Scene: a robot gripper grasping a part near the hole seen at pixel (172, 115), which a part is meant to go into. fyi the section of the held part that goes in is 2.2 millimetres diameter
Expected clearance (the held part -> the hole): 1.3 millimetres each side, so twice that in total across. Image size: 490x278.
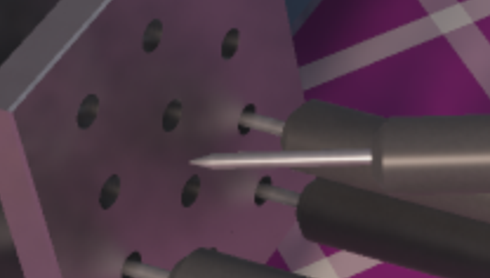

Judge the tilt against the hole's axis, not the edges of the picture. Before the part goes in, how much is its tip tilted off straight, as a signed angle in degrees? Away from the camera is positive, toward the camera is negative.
-11°
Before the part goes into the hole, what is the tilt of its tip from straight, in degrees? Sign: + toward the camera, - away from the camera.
+11°
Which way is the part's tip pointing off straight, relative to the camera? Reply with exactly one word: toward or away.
toward
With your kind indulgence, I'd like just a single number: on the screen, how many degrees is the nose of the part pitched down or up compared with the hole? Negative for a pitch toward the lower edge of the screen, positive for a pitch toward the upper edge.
-16°
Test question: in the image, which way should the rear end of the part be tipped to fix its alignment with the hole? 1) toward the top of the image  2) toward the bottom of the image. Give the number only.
2
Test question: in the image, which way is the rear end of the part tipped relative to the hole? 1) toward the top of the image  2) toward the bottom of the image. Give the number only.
1
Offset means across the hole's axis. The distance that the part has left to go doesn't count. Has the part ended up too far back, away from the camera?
No
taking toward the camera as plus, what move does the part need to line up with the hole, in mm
-7 mm
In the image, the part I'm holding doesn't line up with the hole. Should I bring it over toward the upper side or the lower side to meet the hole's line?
upper
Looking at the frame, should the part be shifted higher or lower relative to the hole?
Higher
